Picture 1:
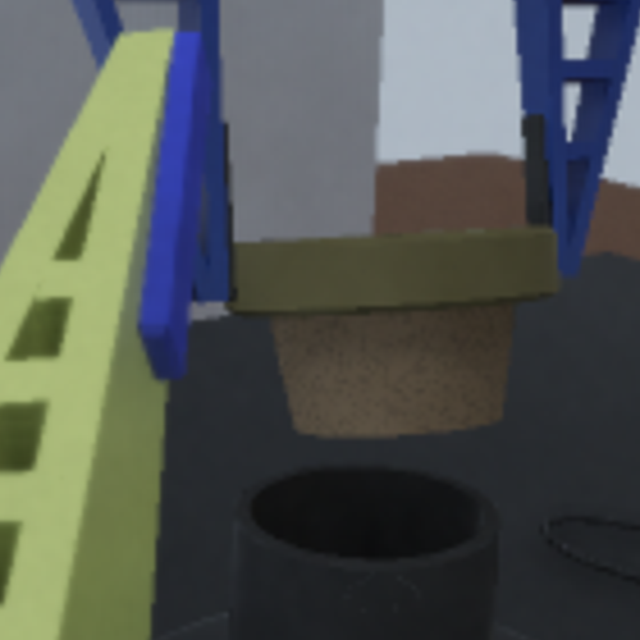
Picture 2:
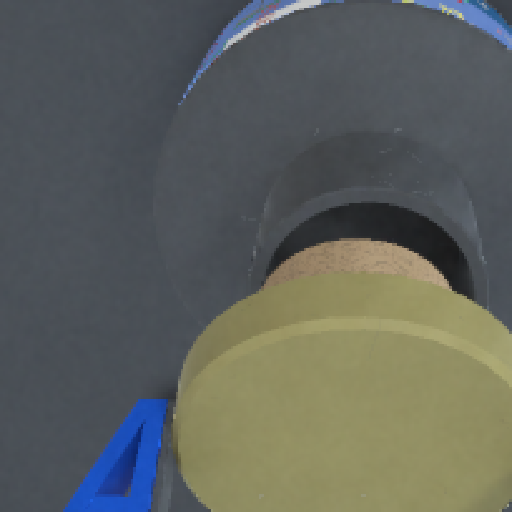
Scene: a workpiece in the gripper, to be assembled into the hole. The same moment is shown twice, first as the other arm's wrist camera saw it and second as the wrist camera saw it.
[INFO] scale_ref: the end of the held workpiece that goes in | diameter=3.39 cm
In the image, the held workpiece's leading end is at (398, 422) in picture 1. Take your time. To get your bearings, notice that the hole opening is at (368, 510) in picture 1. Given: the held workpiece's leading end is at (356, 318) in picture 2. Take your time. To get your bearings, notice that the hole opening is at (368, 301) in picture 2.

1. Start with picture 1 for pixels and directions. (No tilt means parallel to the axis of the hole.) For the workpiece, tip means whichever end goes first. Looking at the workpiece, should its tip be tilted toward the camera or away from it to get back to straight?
away
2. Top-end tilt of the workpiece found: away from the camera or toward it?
The top end is tilted 12° away from the camera.
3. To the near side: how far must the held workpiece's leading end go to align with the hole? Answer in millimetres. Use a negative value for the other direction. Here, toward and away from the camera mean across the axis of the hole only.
-3.9
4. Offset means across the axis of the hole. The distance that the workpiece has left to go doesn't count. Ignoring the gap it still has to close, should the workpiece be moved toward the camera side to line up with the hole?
No
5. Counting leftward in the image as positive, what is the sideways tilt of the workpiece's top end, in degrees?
6°
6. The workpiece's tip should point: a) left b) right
a
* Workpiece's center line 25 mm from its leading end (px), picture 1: (389, 245)
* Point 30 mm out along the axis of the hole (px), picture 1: (378, 311)
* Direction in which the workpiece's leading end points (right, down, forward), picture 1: [0.05, 1.00, 0.00]
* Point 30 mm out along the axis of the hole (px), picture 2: (368, 404)
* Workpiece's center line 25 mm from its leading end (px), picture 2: (356, 449)
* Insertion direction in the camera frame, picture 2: [0.01, -0.41, 0.91]
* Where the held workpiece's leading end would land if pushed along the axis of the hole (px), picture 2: (357, 272)
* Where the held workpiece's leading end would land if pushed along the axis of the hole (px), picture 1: (393, 522)
